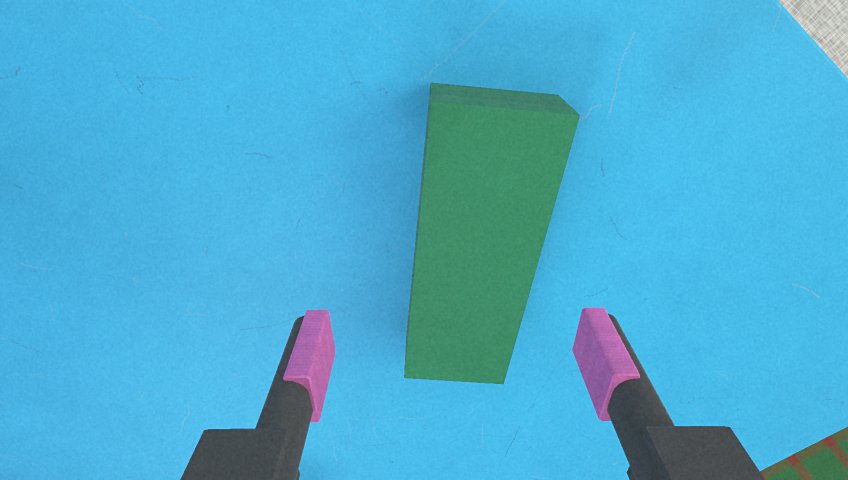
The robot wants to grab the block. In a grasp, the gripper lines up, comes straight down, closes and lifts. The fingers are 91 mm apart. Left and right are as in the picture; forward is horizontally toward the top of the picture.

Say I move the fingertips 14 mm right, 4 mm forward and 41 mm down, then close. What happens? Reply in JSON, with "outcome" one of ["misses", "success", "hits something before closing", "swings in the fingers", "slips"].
{"outcome": "misses"}

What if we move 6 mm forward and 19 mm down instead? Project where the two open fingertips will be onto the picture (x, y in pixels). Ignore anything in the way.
[339, 287] and [565, 285]

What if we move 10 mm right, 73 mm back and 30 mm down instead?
[377, 393] and [551, 392]

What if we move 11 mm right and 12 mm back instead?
[363, 354] and [597, 352]

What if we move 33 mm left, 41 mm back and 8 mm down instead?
[271, 386] and [478, 385]

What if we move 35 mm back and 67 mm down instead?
[361, 290] and [527, 289]

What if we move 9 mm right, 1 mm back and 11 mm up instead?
[352, 354] and [609, 352]

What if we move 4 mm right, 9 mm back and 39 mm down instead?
[359, 286] and [557, 284]
